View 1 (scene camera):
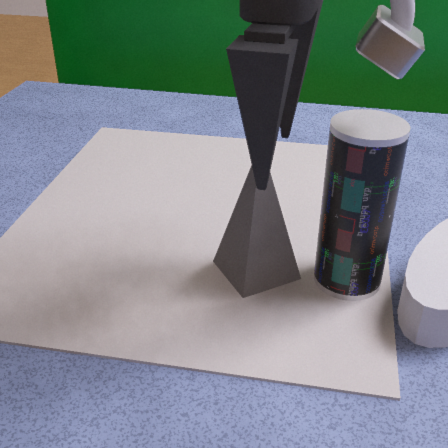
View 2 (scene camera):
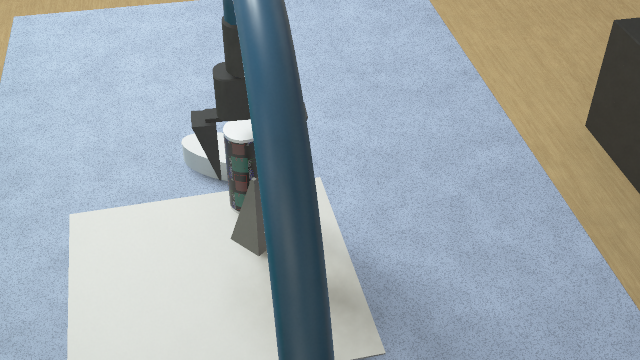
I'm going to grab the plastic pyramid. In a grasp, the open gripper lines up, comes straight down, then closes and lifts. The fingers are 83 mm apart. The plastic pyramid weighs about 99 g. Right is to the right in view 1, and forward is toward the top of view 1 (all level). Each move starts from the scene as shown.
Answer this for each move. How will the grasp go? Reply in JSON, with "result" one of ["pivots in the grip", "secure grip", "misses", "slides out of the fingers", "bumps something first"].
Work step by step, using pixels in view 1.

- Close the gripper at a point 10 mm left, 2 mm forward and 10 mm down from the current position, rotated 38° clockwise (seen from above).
Open fingertips: (213, 189) and (300, 157)
Their height above the table: 91 mm
Way in: clear.
The fingers overlap it by 14 mm from their tips.
Width at the pads: 12 mm
Once gripped, the pads press on it about 15° from head-on.
Weight: about 99 g
Center of mass: (257, 241), 1 mm horizontally from the middle of where it's gripped
The pads can hold that.
Answer: {"result": "secure grip"}

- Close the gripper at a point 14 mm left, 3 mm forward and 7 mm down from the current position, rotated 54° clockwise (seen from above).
Open fingertips: (200, 176) and (304, 158)
Their height above the table: 94 mm
Way in: clear.
The fingers overlap it by 11 mm from their tips.
Width at the pads: 10 mm
Once gripped, the pads press on it about 15° from head-on.
Weight: about 99 g
Center of mass: (257, 241), 3 mm horizontally from the middle of where it's gripped
The pads can hold that.
Answer: {"result": "secure grip"}

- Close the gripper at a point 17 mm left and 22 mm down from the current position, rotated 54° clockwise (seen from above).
Open fingertips: (197, 197) and (300, 178)
Their height above the table: 79 mm
Way in: clear.
The fingers overlap it by 26 mm from their tips.
Width at the pads: 18 mm
Once gripped, the pads press on it about 15° from head-on.
Weight: about 99 g
Center of mass: (257, 241), 0 mm horizontally from the middle of where it's gripped
The pads can hold that.
Answer: {"result": "secure grip"}

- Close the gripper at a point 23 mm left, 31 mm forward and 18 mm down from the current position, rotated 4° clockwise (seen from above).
Open fingertips: (223, 188) and (255, 142)
Their height above the table: 83 mm
Way in: clear.
Between the pads: nothing. They close 9 mm to the side of it.
Answer: {"result": "misses"}

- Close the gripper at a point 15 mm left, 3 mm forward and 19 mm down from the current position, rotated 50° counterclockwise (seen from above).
Open fingertips: (221, 161) and (288, 205)
Their height above the table: 82 mm
Way in: clear.
The fingers overlap it by 23 mm from their tips.
Width at the pads: 15 mm
Once gripped, the pads press on it about 15° from head-on.
Weight: about 99 g
Center of mass: (257, 241), 4 mm horizontally from the middle of where it's gripped
The pads can hold that.
Answer: {"result": "secure grip"}
